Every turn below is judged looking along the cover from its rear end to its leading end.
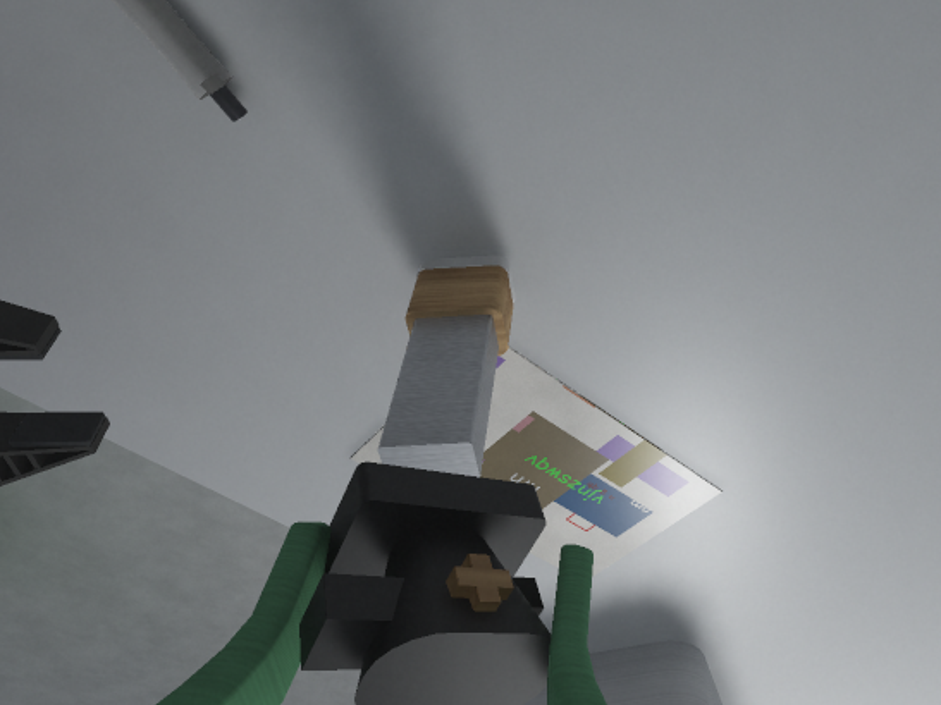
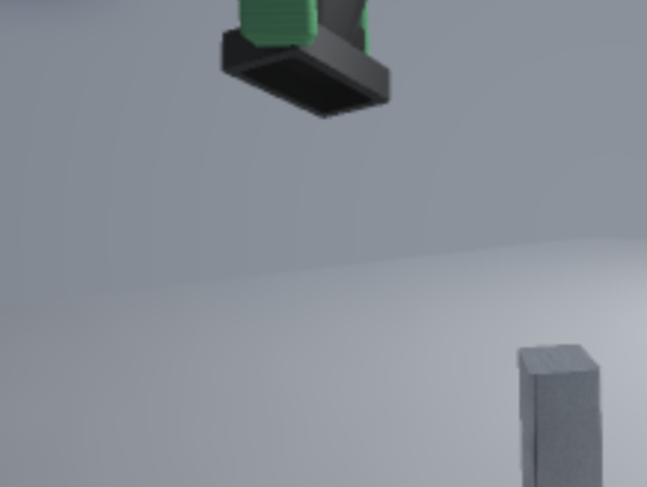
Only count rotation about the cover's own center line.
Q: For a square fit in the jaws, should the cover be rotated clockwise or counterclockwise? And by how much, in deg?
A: Counterclockwise, 23.5 degrees
